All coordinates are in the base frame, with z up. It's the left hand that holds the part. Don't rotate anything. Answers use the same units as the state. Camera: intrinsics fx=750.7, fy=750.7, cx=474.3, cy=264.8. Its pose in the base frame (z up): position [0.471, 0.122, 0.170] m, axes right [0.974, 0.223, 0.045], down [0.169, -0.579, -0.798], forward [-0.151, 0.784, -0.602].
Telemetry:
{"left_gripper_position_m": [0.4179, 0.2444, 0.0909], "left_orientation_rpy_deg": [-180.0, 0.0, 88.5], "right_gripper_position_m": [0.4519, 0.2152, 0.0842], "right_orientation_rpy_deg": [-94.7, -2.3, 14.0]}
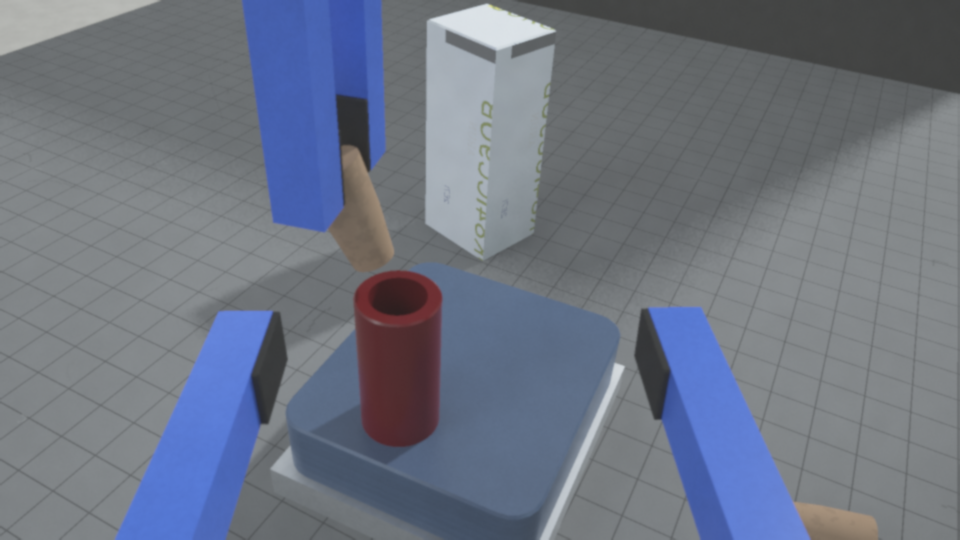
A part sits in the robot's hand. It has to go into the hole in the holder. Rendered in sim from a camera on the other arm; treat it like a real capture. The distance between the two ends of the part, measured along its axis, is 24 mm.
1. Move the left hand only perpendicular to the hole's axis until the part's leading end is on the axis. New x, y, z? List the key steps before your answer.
Now at [0.4179, 0.2444, 0.0909]
Move by [0.0066, -0.0036, 0.0000]
x: 0.4179 + 0.0066 = 0.4245
y: 0.2444 - 0.0036 = 0.2408
z: 0.0909 + 0.0000 = 0.0909
Answer: [0.4245, 0.2408, 0.0909]
